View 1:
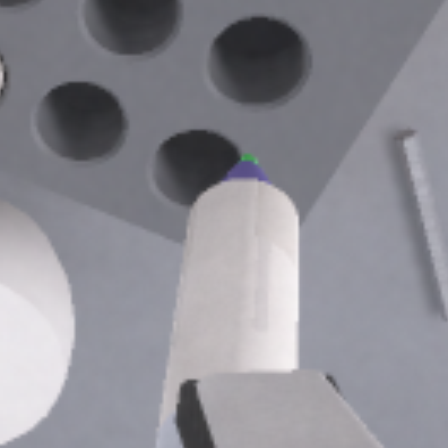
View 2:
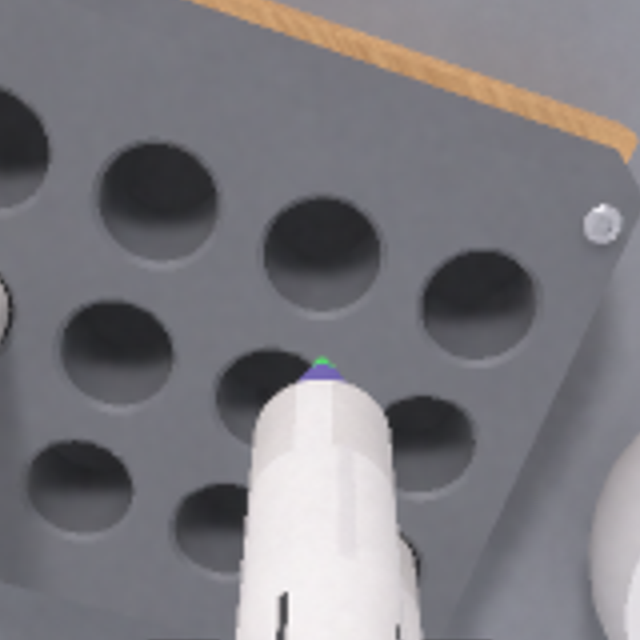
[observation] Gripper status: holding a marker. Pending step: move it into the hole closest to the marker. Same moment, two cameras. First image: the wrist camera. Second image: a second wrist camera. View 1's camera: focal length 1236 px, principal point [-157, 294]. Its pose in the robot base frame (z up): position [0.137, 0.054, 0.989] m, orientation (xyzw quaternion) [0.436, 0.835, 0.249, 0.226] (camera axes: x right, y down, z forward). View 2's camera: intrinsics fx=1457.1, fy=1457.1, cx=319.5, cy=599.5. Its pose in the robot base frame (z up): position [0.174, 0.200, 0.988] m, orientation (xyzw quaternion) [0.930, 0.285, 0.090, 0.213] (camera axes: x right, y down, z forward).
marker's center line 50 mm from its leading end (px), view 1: [235, 317]
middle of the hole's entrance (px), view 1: [255, 64]
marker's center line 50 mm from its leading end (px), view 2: [321, 552]
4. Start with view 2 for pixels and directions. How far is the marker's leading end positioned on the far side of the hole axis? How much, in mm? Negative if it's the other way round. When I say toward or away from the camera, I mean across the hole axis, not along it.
0
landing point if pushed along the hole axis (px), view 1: [255, 64]
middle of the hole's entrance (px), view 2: [322, 258]
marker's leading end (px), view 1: [248, 158]
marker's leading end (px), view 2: [322, 363]
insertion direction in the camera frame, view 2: [0.00, -0.56, 0.83]
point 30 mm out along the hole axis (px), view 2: [322, 334]
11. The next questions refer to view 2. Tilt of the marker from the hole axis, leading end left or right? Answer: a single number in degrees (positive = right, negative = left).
0
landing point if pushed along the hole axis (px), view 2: [322, 258]
